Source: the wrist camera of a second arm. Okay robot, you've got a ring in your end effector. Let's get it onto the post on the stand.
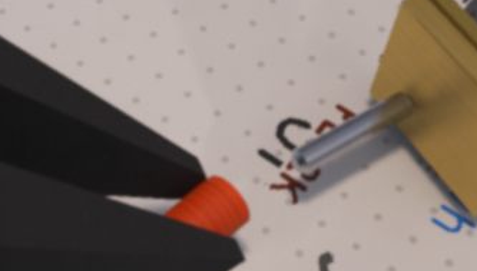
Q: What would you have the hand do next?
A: Swing the ring's rear end 10 deg toward the top of the picture and 9 deg away from the viewer, pivoting on its leading end. Move the ring 0.7 mm toward the bottom of the picture and 1.6 mm away from the viewer. Then slide it straight on.
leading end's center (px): [229, 199]
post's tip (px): [295, 164]
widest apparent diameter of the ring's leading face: 59 px
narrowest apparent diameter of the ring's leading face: 24 px
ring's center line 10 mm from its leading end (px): [205, 218]
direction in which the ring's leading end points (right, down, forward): [0.73, -0.59, 0.34]
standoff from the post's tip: 24.4 mm
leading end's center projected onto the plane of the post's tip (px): [295, 162]
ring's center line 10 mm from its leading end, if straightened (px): [201, 214]
